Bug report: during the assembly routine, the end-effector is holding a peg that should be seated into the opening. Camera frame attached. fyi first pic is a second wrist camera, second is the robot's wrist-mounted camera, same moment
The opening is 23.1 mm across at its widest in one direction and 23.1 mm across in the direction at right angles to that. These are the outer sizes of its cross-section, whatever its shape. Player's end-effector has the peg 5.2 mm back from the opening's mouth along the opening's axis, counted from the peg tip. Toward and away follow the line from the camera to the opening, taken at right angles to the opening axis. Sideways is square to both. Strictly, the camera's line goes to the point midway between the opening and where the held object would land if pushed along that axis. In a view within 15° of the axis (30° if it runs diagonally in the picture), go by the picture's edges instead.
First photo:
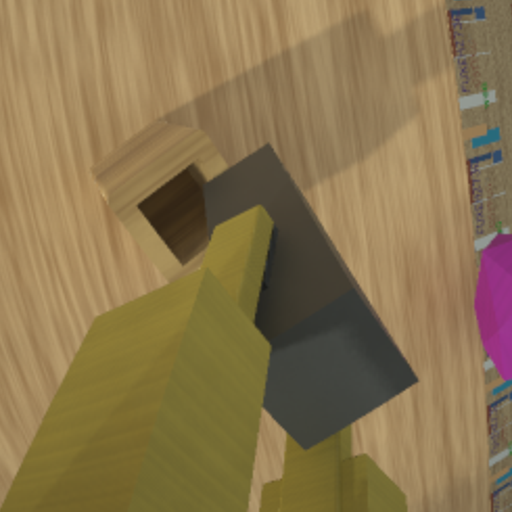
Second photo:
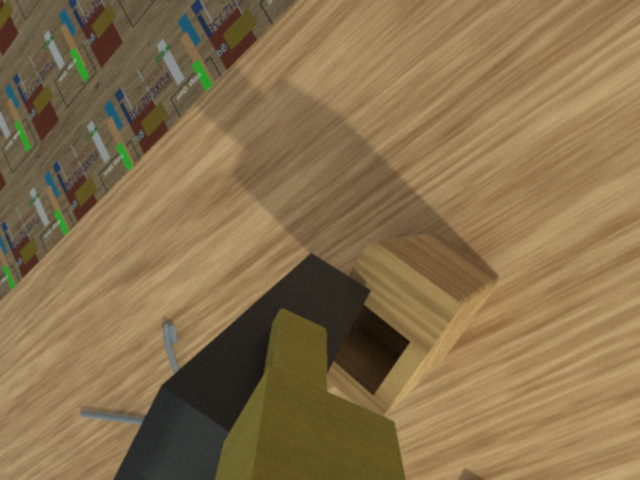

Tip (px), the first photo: x=256, y=194
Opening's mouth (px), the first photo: x=190, y=212
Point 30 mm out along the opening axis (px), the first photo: x=221, y=235
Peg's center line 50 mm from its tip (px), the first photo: x=284, y=269
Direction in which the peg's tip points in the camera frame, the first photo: [-0.25, -0.21, 0.94]
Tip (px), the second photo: x=324, y=299
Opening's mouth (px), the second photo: x=363, y=346
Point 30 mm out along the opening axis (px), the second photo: x=319, y=371
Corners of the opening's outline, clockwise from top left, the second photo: x=354, y=296, x=410, y=341, x=373, y=395, x=320, y=350
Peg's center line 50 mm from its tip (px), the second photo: x=272, y=367
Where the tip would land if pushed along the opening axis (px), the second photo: x=331, y=296
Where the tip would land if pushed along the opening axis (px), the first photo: x=250, y=192
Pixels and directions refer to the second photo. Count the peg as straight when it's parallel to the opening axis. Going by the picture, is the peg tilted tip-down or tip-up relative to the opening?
tip-up
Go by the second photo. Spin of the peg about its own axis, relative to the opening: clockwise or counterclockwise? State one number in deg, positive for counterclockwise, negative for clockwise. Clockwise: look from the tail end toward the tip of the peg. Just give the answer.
0
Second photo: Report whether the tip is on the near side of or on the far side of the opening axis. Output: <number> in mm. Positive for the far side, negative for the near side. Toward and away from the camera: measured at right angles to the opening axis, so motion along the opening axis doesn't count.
+4
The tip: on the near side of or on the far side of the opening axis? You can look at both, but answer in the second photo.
Far side
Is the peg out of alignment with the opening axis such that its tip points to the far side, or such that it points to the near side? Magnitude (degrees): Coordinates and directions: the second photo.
Far side, 8°
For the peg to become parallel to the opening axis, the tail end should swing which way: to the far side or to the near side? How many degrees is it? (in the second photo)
Far side, 8°
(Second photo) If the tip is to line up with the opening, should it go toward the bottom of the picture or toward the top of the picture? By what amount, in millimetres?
Down, 19 mm
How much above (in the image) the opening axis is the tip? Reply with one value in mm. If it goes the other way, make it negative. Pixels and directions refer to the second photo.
+19
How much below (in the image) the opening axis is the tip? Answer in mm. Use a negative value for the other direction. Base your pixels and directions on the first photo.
-14
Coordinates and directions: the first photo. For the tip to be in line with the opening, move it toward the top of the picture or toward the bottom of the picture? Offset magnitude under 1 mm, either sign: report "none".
Down
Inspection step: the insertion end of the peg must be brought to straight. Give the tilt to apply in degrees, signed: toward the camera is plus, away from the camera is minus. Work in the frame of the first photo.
7°
